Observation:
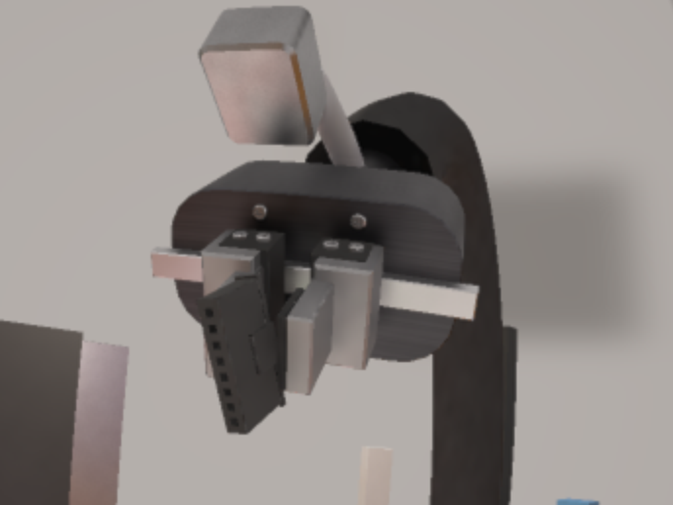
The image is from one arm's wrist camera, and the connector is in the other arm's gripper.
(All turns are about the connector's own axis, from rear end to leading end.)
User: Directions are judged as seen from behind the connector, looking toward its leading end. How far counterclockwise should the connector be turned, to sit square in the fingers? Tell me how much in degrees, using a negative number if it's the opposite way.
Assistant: 14

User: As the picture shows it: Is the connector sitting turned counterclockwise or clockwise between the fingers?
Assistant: counterclockwise

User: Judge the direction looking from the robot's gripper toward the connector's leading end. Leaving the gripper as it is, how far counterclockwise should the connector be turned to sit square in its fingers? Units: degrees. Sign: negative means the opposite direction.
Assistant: 14

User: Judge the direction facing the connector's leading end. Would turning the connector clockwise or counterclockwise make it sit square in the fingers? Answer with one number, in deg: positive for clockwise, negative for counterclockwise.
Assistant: 14
